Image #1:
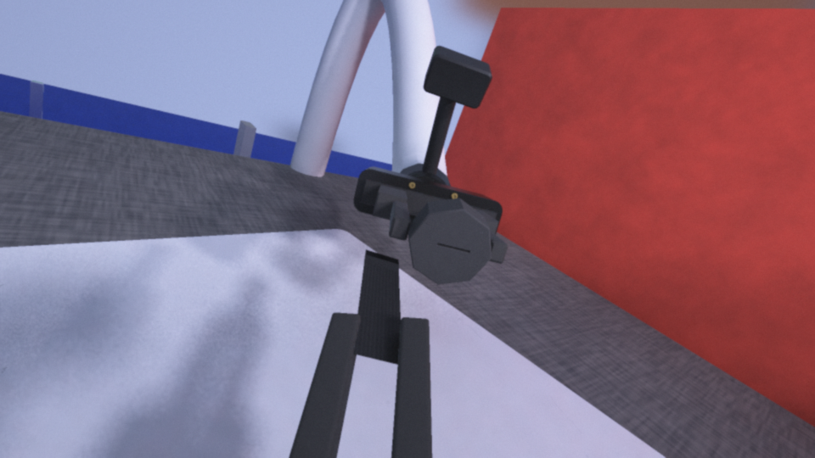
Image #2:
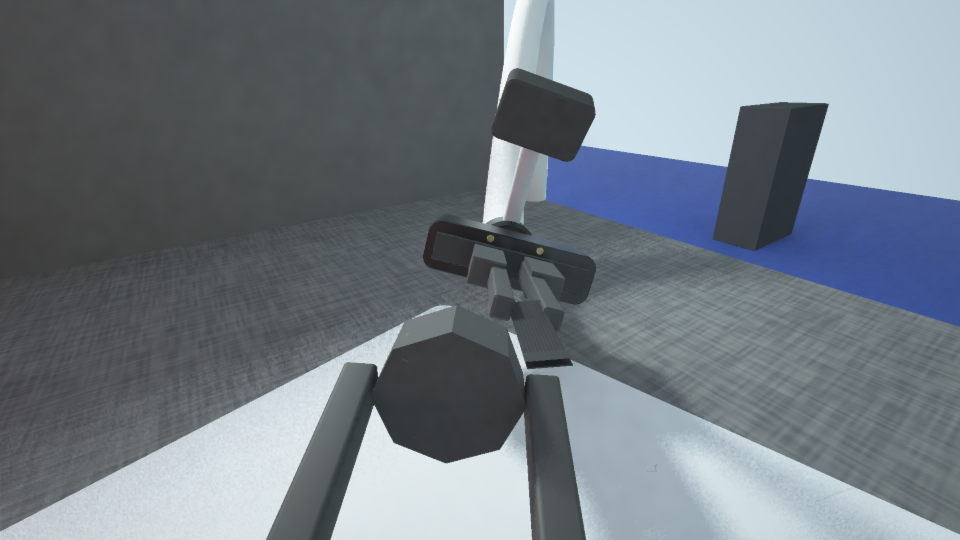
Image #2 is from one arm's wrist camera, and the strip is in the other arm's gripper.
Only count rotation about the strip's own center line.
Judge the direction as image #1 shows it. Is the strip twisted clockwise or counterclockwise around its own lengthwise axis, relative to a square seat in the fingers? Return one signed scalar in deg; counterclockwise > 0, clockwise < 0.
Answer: -17.6
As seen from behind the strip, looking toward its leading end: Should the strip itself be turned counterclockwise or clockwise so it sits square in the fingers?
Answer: counterclockwise
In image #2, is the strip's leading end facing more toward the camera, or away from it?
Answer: toward
